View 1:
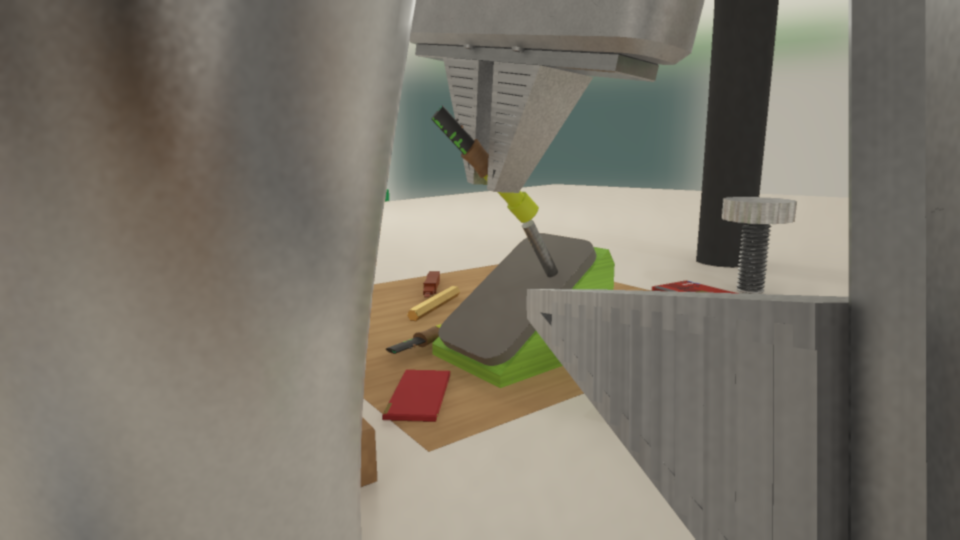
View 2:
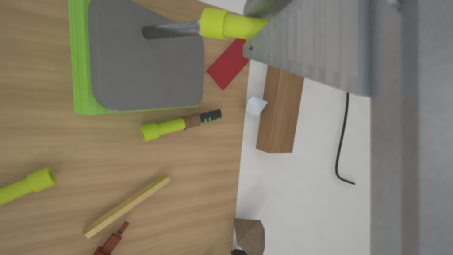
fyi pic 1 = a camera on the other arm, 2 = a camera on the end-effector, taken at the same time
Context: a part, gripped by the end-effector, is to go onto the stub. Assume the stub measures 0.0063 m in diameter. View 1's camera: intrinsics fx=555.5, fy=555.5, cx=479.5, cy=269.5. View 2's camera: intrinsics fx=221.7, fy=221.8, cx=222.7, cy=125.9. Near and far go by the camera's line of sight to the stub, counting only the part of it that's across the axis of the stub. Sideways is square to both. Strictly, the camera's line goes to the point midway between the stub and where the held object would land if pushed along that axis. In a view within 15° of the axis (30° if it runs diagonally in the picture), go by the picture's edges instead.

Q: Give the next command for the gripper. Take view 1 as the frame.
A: Tilt the part's back end 14° to the right, pivoting on its leading end. Move the part 2.8 mm to the left and 0.6 mm toward the viewer. Then push it straight on.

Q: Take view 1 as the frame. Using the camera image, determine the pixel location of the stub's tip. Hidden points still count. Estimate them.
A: [527, 223]

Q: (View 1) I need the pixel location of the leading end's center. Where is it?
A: [529, 214]

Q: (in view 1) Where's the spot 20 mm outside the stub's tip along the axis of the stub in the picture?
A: [510, 189]

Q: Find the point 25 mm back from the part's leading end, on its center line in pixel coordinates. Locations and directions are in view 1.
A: [496, 177]

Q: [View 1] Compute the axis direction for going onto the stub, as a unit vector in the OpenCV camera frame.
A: [0.43, 0.73, 0.52]

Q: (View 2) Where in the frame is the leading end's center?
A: [204, 22]

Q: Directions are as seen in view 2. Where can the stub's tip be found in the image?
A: [200, 27]

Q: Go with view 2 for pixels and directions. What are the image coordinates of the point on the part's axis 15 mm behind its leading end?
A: [238, 27]

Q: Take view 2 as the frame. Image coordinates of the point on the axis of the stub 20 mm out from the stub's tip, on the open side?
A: [241, 23]

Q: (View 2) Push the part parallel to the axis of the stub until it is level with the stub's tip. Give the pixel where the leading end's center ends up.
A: [197, 23]

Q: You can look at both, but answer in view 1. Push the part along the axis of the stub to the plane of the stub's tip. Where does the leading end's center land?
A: [532, 220]

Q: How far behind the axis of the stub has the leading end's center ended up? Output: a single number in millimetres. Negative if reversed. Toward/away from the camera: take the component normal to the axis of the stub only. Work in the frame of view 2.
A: -2.1
